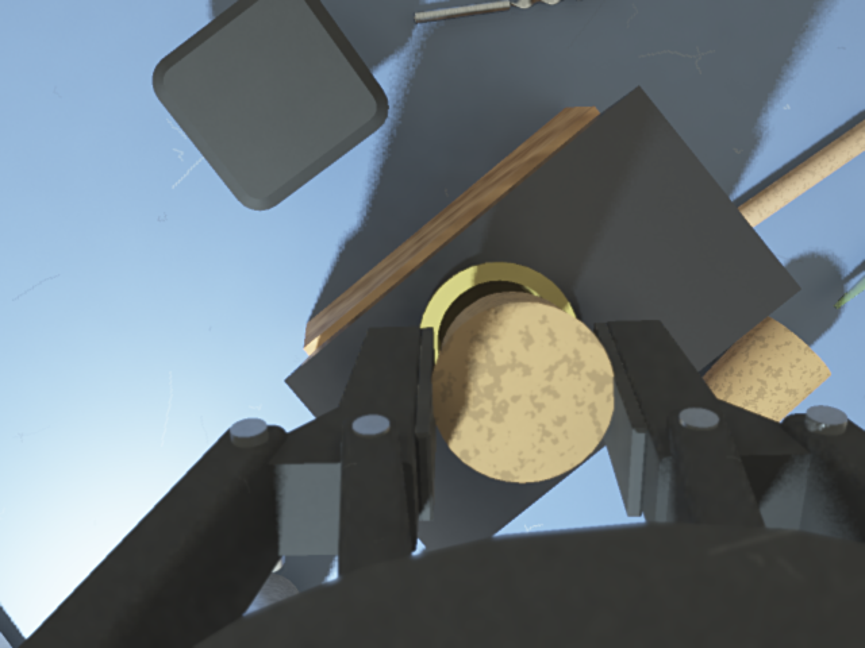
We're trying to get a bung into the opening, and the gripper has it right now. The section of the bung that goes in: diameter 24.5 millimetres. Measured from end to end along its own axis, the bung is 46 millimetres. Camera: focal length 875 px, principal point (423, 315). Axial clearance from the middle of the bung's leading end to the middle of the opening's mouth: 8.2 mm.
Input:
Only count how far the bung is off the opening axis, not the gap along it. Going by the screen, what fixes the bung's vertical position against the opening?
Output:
Bring it lower

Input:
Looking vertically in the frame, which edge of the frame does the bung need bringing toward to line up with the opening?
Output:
The bottom edge

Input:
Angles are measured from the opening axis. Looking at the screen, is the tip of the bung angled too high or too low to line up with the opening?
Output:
Too high

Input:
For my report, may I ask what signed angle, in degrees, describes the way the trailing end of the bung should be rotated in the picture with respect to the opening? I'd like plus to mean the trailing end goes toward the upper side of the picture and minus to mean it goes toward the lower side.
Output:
+2°

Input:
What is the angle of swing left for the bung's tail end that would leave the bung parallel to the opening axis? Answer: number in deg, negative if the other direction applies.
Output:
-2

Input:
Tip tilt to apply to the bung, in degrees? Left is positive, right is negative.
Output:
+2°

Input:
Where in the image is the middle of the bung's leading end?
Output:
(504, 343)

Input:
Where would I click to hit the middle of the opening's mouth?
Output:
(498, 342)

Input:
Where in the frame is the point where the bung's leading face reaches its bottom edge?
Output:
(504, 393)

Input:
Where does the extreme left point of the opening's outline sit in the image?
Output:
(437, 342)

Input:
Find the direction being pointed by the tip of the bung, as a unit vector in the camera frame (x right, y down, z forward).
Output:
[0.04, -0.12, 0.99]

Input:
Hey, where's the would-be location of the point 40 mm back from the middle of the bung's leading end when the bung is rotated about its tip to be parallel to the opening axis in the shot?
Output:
(527, 376)

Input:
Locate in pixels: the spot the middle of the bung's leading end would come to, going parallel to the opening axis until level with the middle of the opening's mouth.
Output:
(501, 338)
